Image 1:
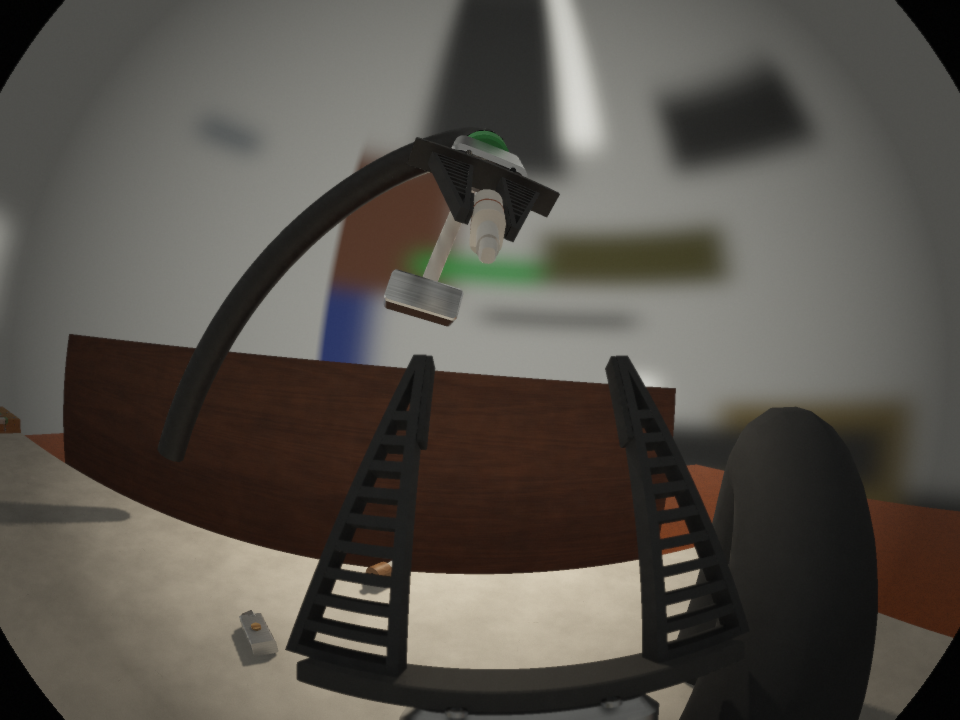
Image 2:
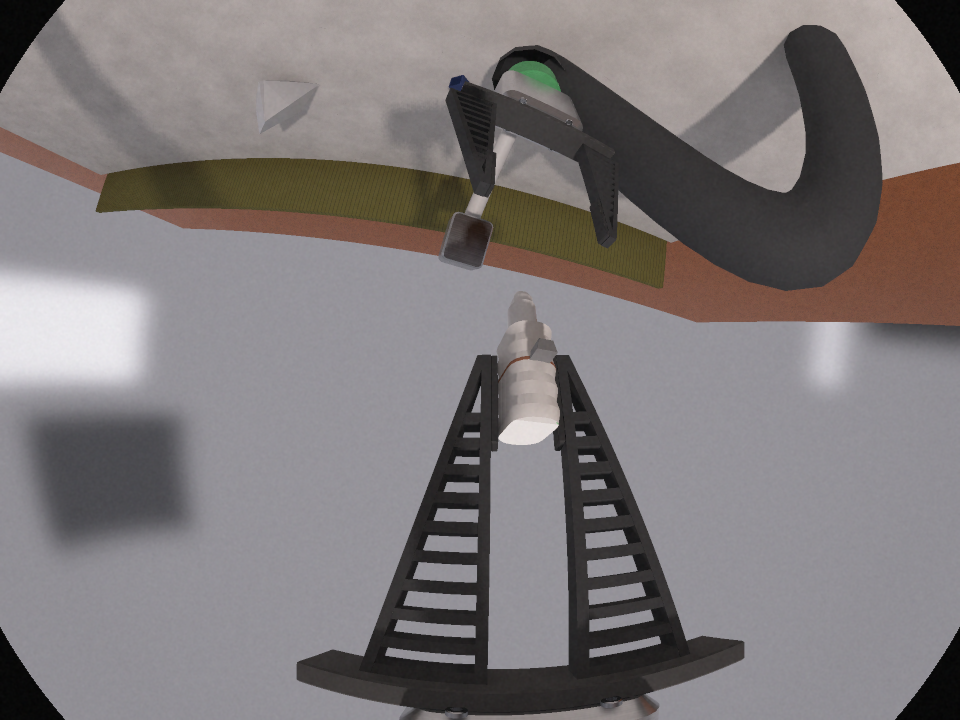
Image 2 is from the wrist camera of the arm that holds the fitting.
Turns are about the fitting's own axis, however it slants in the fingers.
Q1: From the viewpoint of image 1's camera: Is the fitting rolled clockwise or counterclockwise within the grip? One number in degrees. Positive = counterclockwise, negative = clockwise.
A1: 15.9
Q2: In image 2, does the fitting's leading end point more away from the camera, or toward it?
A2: away
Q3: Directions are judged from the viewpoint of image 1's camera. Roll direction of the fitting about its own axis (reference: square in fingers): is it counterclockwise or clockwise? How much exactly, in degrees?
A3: 15.9° counterclockwise
